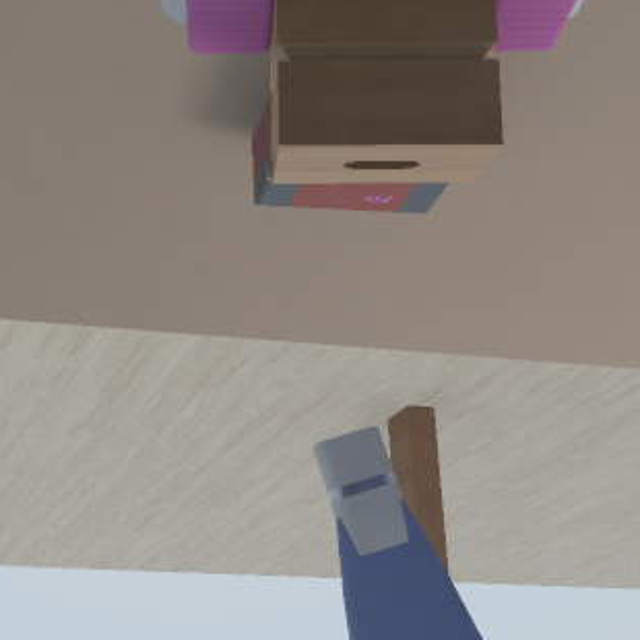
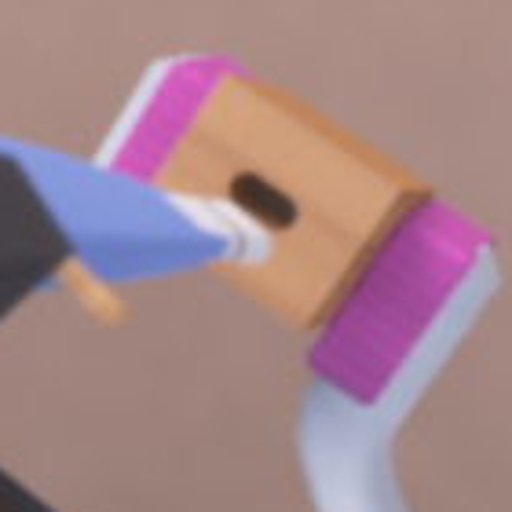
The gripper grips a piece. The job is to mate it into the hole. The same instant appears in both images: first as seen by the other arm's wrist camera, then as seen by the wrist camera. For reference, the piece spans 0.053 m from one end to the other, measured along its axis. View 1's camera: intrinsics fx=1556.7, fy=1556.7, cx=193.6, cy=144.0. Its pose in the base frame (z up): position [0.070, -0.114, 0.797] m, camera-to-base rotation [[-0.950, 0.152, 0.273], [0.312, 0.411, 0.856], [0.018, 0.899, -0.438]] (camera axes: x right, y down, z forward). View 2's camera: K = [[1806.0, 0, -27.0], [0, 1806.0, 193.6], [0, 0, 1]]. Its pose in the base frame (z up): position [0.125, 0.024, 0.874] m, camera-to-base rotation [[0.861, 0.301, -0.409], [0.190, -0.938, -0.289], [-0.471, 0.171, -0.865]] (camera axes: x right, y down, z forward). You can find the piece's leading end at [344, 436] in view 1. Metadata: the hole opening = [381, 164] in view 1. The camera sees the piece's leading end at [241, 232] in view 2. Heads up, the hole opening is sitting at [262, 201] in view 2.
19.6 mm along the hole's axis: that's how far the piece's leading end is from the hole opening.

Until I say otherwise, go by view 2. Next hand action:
Swing the piece's tail end 17° right and 4° down in the image, pivoting on its tip. Shift the piece 3 mm left and 2 mm up in the image. Then guide it straight in.
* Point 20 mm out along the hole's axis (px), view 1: [391, 442]
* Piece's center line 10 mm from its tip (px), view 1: [391, 576]
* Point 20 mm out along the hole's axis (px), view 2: [198, 202]
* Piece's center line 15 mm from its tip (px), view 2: [109, 217]
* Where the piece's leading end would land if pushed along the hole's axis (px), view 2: [298, 227]
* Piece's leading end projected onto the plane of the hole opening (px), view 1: [337, 165]
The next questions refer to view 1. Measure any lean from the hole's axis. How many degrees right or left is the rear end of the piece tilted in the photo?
17° right.
